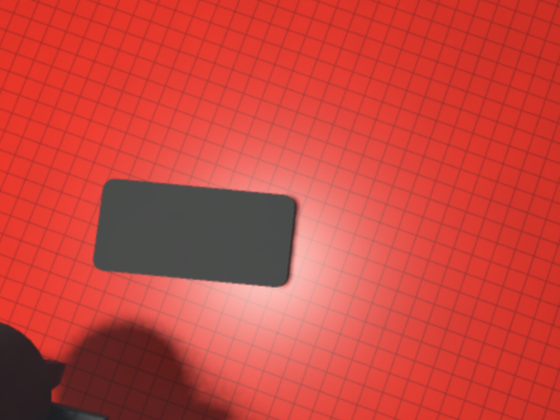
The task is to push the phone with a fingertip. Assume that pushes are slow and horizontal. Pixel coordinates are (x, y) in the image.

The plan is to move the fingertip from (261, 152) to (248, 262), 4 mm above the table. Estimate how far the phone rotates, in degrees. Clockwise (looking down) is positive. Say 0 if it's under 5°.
35
